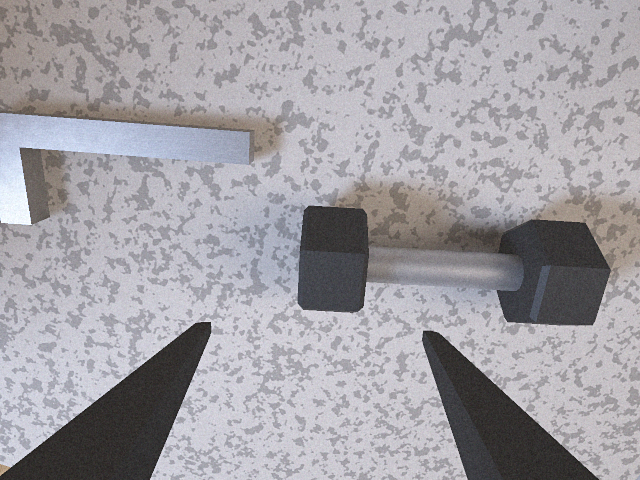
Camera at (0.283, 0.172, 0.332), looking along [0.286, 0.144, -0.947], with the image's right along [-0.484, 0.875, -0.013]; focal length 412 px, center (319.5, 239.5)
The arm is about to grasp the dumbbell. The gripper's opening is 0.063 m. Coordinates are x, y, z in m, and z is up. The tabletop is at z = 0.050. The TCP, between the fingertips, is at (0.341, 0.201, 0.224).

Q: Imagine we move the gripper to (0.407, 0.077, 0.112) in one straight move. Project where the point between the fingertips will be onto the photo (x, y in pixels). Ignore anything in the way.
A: (68, 219)

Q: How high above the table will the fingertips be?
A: 0.062 m

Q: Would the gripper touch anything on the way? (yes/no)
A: no

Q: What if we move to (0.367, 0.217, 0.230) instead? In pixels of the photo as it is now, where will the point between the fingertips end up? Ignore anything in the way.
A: (321, 427)

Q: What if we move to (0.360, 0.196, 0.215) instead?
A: (277, 354)

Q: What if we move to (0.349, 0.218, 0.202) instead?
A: (348, 337)

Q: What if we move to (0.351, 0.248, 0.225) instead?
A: (429, 419)

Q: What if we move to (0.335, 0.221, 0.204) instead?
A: (375, 311)

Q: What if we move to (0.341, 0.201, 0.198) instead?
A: (318, 292)

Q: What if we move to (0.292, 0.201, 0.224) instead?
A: (405, 190)

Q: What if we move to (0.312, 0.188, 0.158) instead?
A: (324, 184)
